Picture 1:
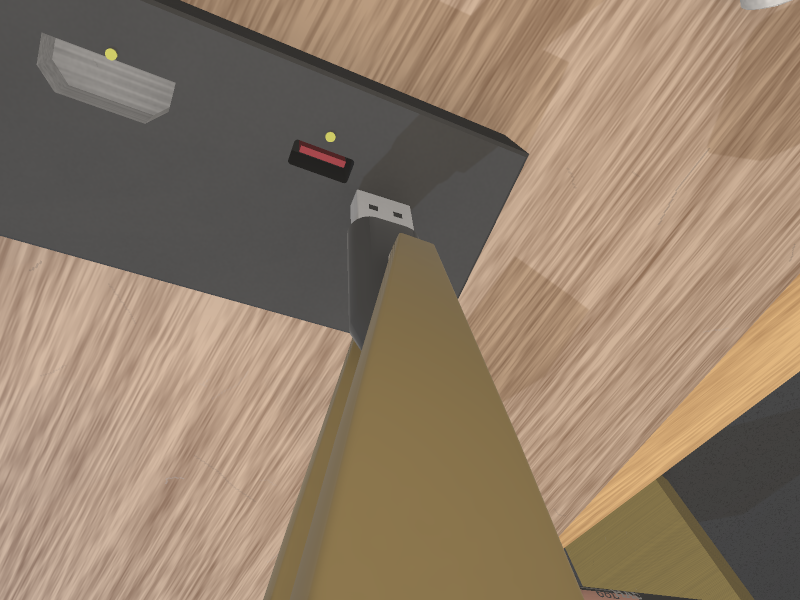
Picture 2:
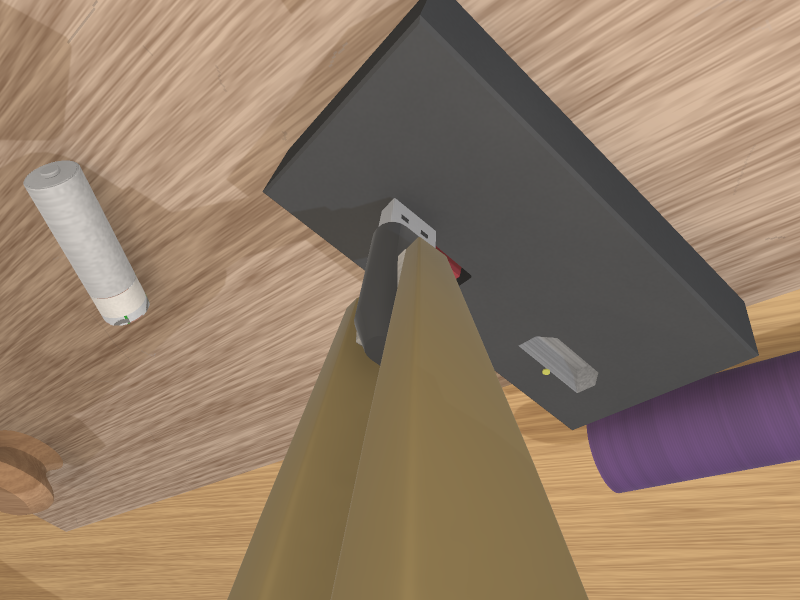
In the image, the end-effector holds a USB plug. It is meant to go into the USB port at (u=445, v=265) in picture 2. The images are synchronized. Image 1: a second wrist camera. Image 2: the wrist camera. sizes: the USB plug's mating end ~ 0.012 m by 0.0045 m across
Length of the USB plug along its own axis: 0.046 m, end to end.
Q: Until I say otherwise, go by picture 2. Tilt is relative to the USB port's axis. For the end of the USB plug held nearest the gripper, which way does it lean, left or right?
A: right
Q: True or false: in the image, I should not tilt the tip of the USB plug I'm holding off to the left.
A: True
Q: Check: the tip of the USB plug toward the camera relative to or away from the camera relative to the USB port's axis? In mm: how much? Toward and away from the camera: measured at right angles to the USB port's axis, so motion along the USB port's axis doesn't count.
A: Toward, 11.0 mm
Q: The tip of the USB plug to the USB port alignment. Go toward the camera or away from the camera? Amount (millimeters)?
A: Away, 11.0 mm
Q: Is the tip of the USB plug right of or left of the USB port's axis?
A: Left
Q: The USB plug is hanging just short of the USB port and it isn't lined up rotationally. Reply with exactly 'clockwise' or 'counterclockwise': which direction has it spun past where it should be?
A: counterclockwise
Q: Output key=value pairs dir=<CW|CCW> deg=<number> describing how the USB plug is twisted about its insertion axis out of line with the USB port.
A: dir=CCW deg=1.7
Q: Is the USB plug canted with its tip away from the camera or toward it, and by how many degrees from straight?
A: Tip away from the camera, 11.1°
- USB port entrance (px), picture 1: [321, 161]
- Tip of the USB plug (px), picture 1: [380, 206]
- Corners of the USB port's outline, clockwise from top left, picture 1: [295, 138], [355, 160], [346, 184], [287, 163]
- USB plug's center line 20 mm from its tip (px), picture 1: [385, 261]
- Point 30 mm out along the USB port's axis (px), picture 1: [327, 210]
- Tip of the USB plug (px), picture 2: [409, 221]
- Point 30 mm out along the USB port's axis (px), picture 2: [422, 364]
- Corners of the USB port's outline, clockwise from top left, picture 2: [417, 254], [432, 243], [472, 276], [456, 287]
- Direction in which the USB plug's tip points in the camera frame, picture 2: [0.07, -0.57, 0.82]
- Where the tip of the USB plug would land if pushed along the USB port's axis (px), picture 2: [410, 217]
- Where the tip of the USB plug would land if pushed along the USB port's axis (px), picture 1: [379, 203]
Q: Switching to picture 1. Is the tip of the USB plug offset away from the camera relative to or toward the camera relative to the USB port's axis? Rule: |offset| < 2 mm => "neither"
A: Away
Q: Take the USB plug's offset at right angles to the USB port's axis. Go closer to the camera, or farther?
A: Closer.
